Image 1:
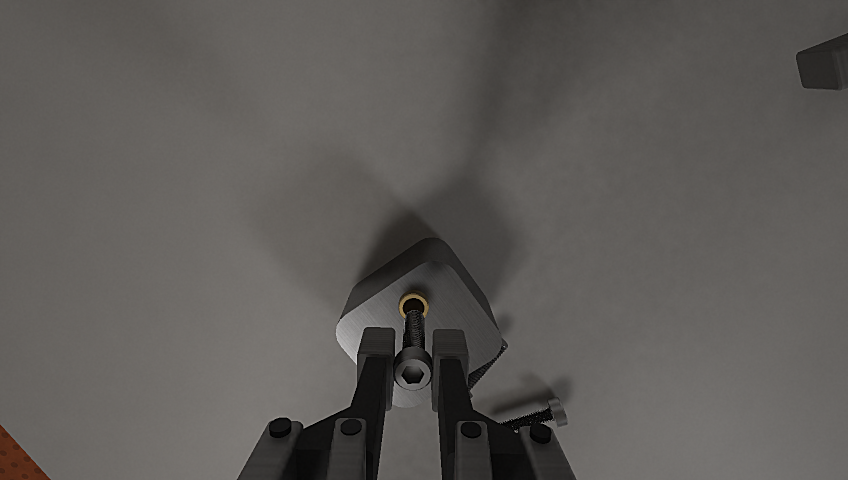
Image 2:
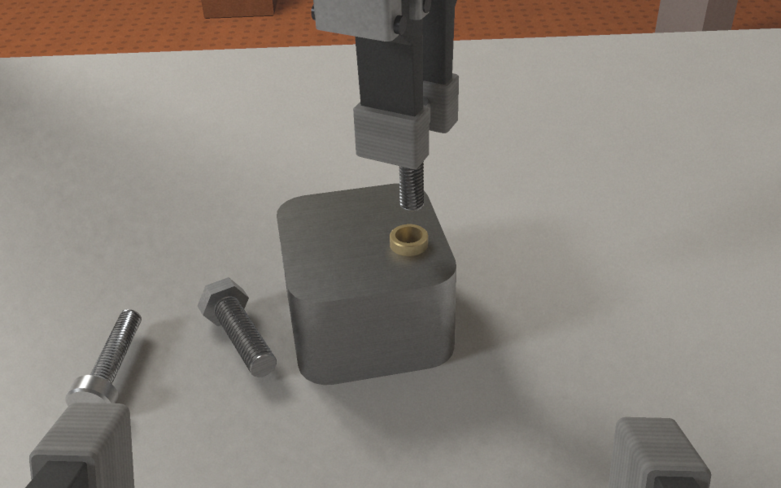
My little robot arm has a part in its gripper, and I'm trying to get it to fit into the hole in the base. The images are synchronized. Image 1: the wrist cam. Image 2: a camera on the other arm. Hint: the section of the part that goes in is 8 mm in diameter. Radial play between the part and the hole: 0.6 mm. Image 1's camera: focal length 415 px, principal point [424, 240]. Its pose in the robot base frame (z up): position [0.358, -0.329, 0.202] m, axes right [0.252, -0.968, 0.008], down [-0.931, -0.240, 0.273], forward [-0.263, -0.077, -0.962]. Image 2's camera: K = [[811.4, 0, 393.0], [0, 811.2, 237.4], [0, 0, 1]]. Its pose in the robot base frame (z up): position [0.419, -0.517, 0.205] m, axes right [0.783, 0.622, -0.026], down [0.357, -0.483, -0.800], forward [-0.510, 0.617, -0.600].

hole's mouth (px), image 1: [413, 308]
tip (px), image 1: [414, 318]
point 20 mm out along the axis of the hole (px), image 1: [412, 331]
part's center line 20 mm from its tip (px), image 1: [413, 345]
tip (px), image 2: [411, 204]
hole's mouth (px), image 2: [408, 234]
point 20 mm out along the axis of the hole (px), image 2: [407, 184]
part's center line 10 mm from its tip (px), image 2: [411, 178]
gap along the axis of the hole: 13.1 mm
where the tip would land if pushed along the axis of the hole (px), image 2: [412, 236]
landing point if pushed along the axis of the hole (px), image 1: [414, 304]
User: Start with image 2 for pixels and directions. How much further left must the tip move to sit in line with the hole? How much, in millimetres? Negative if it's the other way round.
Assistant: +1.2
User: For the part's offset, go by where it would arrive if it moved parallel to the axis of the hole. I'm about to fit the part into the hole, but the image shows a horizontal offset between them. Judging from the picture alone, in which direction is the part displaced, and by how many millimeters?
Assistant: Right, 1.2 mm.
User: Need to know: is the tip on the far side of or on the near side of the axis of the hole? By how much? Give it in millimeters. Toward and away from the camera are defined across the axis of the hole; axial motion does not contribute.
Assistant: 1.1 mm to the near side
